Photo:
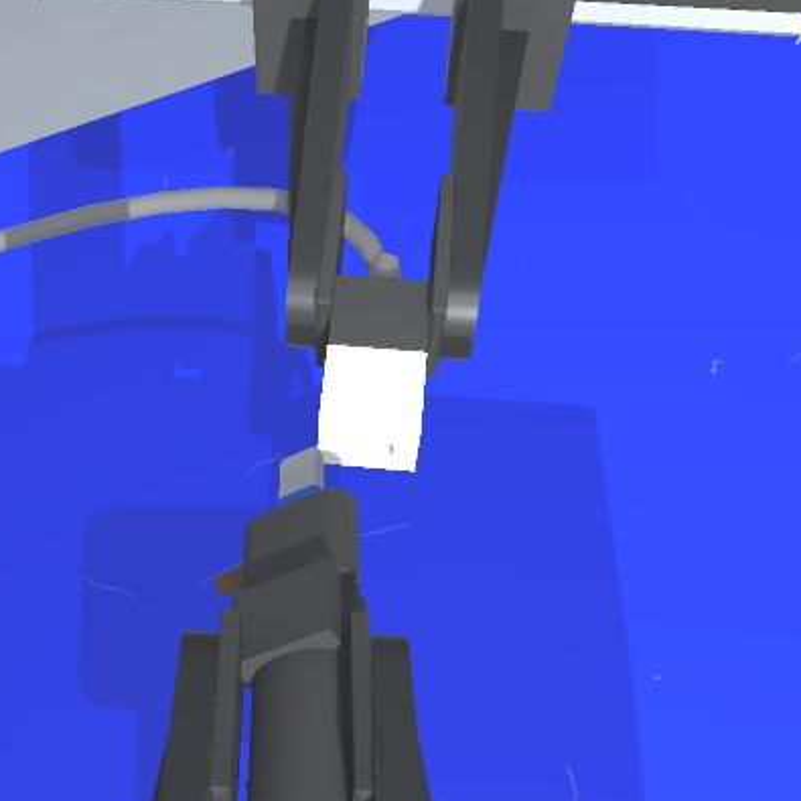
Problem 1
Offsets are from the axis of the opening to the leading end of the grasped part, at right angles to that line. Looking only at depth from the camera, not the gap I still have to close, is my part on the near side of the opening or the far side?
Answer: It's on the far side.

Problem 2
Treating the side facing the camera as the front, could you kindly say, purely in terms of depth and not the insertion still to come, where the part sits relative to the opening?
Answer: Behind it

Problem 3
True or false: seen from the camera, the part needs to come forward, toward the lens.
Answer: True

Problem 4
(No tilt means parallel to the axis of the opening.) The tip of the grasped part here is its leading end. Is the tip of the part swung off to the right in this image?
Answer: No.

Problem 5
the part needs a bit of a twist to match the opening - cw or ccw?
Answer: cw

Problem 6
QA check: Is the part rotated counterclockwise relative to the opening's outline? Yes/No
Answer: Yes

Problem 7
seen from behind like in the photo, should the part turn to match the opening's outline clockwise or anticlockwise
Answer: clockwise

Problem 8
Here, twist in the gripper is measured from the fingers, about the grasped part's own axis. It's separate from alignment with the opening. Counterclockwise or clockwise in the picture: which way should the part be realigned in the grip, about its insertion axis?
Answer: clockwise

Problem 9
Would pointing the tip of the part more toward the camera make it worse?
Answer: No

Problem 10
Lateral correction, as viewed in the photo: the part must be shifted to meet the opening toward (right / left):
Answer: Right
